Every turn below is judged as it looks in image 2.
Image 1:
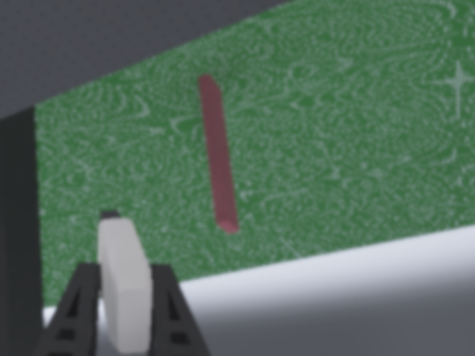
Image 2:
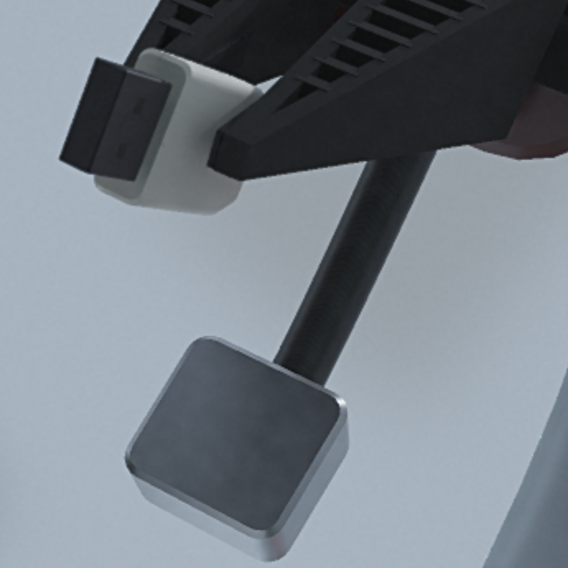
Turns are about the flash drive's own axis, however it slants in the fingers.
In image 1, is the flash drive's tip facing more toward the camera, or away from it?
away
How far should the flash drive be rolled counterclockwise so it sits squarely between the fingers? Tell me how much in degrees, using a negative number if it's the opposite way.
0
